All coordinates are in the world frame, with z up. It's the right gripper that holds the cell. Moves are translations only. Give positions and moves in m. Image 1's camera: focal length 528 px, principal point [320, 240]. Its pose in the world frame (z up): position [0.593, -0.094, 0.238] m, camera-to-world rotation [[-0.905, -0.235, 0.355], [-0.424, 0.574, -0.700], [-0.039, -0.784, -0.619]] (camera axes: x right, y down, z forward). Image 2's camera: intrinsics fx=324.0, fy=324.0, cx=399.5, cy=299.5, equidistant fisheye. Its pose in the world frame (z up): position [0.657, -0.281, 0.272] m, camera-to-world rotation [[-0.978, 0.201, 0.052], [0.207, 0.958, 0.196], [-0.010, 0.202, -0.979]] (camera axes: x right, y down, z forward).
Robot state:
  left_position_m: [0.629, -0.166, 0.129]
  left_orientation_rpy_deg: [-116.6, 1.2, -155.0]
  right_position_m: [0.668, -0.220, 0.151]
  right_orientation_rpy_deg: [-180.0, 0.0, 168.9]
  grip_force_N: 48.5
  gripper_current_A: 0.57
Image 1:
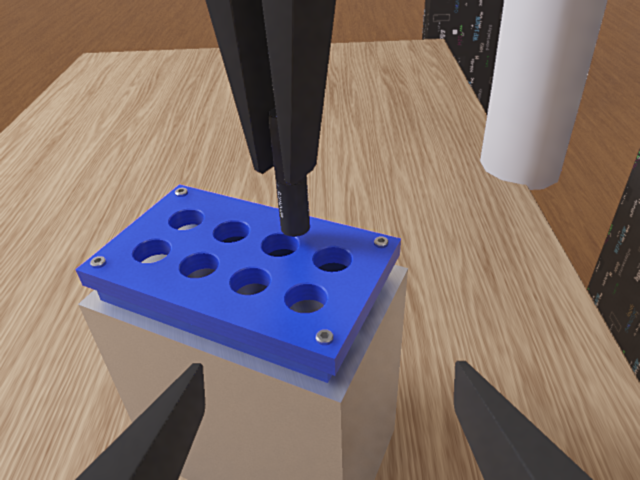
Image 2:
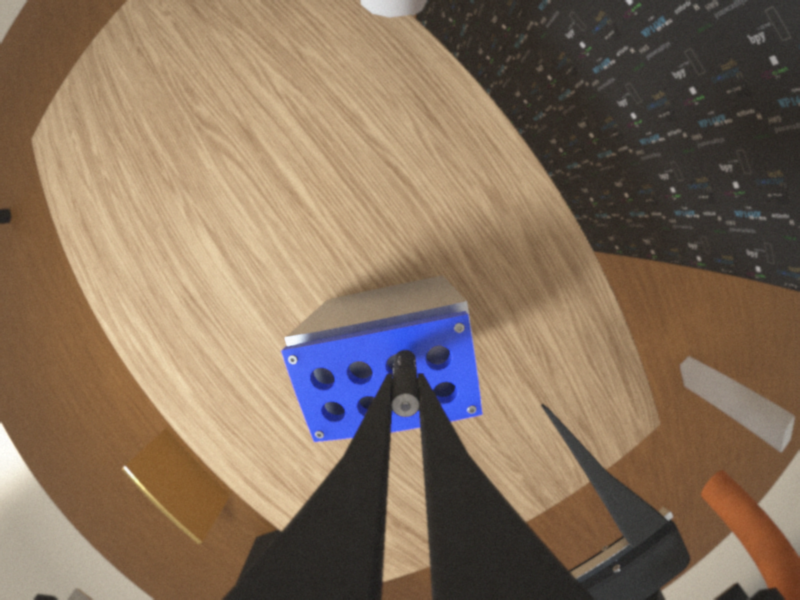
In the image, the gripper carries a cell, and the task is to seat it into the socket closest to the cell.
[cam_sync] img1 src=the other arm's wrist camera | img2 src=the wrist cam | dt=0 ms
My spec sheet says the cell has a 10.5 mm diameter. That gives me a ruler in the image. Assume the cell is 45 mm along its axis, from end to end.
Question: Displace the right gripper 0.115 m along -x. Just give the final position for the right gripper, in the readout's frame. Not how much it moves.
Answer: [0.553, -0.220, 0.151]
